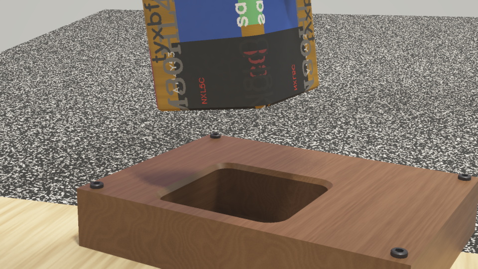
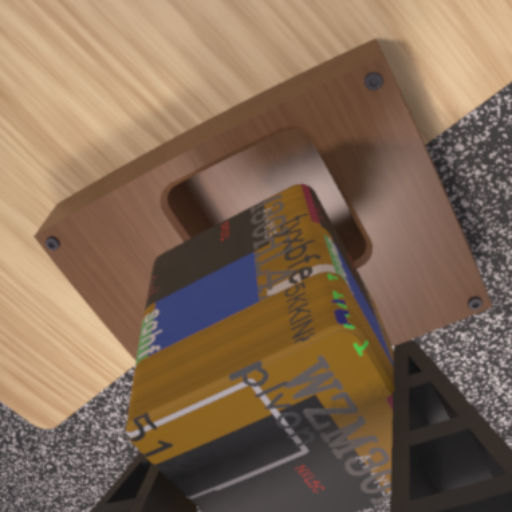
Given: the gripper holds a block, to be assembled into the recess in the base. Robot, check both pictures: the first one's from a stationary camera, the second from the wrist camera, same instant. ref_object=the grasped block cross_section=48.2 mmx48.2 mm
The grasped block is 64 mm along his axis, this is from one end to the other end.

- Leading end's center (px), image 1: (240, 98)
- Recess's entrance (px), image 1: (246, 189)
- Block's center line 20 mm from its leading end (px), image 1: (234, 47)
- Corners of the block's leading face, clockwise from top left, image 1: (156, 111), (221, 91), (319, 86), (263, 108)
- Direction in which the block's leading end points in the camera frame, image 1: [0.12, 0.98, 0.18]
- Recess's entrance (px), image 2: (267, 226)
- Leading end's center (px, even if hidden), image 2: (268, 287)
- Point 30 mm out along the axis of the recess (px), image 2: (259, 279)
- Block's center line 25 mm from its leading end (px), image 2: (275, 342)
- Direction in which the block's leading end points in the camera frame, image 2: [-0.18, -0.47, 0.87]
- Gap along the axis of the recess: 36.2 mm
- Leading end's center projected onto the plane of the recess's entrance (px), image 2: (275, 222)
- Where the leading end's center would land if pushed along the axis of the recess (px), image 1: (238, 187)

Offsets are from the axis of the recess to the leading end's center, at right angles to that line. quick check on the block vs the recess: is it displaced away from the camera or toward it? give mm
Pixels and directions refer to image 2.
toward the camera, 2.1 mm

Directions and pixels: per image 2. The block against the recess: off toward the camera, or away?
toward the camera

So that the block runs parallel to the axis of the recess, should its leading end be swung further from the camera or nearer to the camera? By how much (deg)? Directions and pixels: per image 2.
5° nearer

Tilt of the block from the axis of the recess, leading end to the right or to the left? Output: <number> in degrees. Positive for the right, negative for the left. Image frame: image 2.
-7

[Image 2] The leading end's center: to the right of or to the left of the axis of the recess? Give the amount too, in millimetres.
2.6 mm right

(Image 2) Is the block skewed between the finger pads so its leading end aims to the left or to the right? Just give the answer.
Left

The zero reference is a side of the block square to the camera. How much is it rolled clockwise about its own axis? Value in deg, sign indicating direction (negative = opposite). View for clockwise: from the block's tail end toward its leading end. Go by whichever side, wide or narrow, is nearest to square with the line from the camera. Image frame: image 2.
-22

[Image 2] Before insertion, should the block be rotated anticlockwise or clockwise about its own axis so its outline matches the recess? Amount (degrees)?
1° anticlockwise

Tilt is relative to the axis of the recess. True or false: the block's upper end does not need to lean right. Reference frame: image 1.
false
